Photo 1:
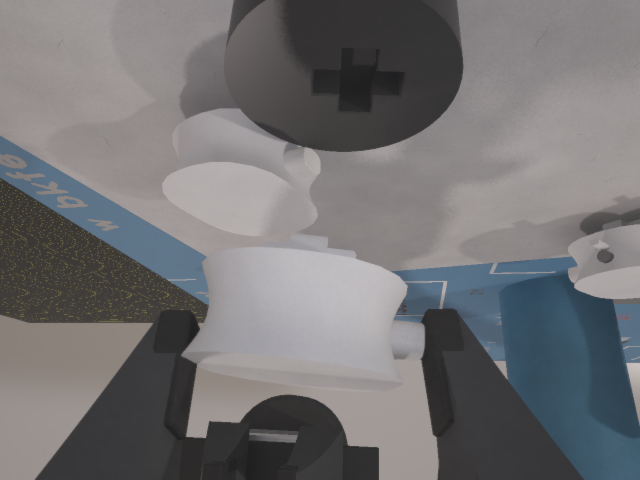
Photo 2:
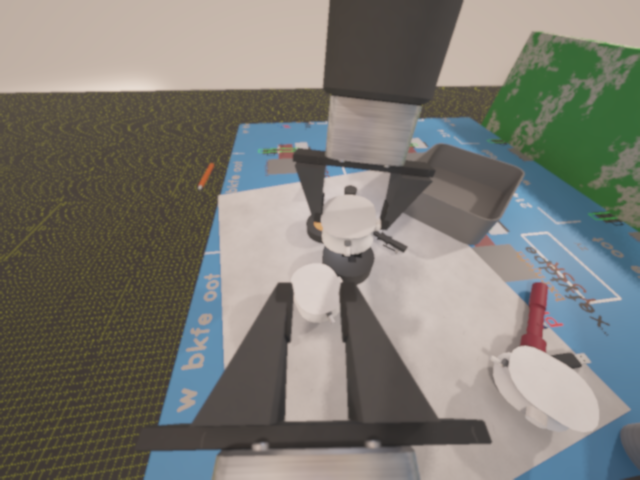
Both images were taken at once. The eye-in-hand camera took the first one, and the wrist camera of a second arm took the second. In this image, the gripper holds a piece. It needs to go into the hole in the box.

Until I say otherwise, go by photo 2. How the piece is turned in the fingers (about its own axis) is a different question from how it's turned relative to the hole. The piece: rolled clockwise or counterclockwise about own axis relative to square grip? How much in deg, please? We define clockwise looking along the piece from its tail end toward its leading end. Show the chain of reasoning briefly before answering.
Across its leading end, its midline runs from (335, 237) to (358, 238)
Square in the fingers, that would run from (335, 237) to (358, 238)
So it's rolled about 0°
Answer: 0°

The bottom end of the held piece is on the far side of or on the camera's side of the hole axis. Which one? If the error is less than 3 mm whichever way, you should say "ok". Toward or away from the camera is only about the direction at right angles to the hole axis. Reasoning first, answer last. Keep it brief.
Photo 2: leading end at (347, 238), hole at (351, 254)
Photo 1: leading end at (309, 251), hole at (357, 84)
Let g be the gap along the axis, d the offset away from photo 2's camera, and s the offset to the right in photo 2
s ≈ -8.3 mm
In photo 2 it looks 14.8 mm out along the axis: 0.63 g + 0.77 d + 0.02 s = 14.8
In photo 1 it looks 41.4 mm out along the axis: 0.75 g - 0.65 d + 0.14 s = 41.4
Solving: g = 43.1 mm, d = -15.8 mm
Answer: camera's side

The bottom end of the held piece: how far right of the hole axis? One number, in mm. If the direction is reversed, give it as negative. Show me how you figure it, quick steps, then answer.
Leading end at (347, 238), hole at (351, 254)
Gap along the axis ≈ 43.1 mm
Pushed straight in, it lands at (342, 263)
Its miss has a component of 7.1 px left
Scale that way ≈ 0.85 px/mm
Offset = 7.1 / 0.85 = 8.4 mm
Answer: -8.4

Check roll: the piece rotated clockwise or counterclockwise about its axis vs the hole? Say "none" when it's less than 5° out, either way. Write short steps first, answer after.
Across its leading end, its midline runs from (335, 237) to (358, 238)
Matched to the hole, that would run from (335, 238) to (358, 238)
So it's rolled about 2° clockwise
Answer: none

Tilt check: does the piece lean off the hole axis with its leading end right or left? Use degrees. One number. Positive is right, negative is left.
4

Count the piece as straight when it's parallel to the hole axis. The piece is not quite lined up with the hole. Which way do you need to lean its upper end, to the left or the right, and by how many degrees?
To the right, 4°
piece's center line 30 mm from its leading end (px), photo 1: (294, 369)
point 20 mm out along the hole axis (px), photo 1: (356, 147)
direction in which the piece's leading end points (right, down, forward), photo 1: [0.11, -0.92, 0.38]
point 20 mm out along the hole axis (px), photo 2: (354, 243)
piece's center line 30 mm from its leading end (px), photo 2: (348, 215)
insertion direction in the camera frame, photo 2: [-0.02, 0.64, 0.77]
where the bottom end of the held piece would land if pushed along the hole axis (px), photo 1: (317, 117)

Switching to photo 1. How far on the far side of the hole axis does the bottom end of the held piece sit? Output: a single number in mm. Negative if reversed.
14.4
